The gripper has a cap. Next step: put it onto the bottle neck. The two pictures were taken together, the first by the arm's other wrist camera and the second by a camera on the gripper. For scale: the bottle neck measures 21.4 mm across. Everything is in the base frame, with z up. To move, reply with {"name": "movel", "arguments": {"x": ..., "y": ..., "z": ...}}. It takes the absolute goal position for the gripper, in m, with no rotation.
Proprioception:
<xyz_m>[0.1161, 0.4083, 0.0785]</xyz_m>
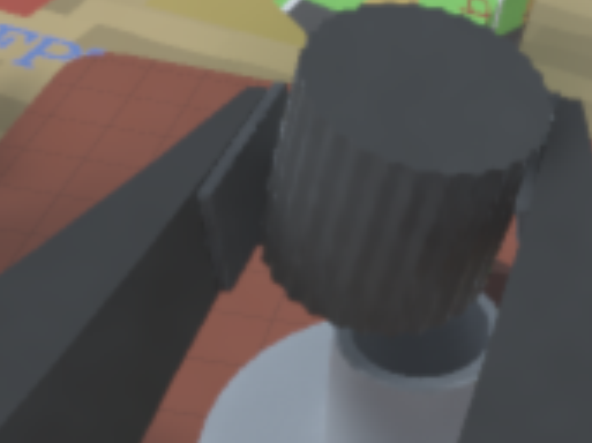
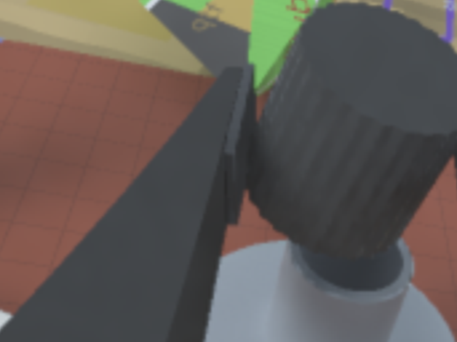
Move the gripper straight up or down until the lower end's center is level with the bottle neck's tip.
{"name": "movel", "arguments": {"x": 0.1161, "y": 0.4083, "z": 0.0677}}
